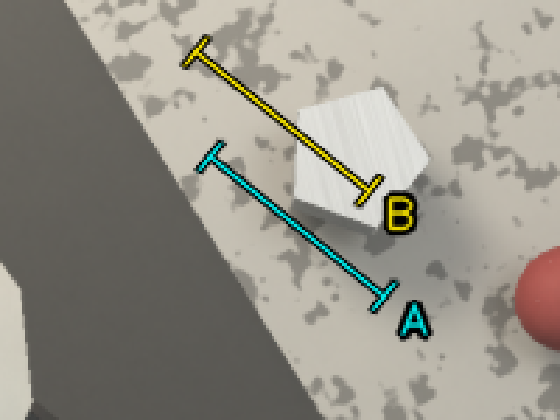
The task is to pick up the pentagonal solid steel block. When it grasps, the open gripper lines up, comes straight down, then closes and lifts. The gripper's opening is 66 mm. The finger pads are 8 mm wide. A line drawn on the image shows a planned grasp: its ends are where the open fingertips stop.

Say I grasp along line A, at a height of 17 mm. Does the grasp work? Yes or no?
No
